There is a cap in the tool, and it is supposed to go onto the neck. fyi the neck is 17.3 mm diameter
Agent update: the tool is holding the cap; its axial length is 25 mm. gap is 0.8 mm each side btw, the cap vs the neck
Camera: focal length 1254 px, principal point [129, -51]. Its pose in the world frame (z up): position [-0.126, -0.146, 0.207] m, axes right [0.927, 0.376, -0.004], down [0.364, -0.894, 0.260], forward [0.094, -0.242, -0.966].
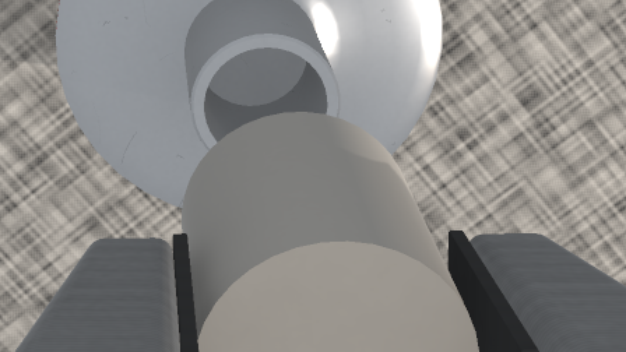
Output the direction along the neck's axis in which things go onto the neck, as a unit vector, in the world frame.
[0.00, 0.00, -1.00]

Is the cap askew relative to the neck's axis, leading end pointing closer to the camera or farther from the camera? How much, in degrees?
0.2° closer

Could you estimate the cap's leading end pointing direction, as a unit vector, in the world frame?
[0.00, 0.00, -1.00]

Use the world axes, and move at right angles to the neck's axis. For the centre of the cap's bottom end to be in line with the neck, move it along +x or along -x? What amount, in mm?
0 mm

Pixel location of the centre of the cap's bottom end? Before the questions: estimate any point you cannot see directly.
[295, 216]

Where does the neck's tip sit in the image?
[265, 105]

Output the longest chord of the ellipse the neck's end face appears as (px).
151

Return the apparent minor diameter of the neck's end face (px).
139

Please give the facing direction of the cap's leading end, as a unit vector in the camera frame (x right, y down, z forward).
[0.00, -0.26, 0.96]

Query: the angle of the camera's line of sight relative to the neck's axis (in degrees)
22.9

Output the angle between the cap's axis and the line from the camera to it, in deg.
28.1

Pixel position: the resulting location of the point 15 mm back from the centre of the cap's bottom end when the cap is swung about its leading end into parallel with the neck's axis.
[318, 301]

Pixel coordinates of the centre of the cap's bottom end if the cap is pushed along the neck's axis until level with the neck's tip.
[265, 104]
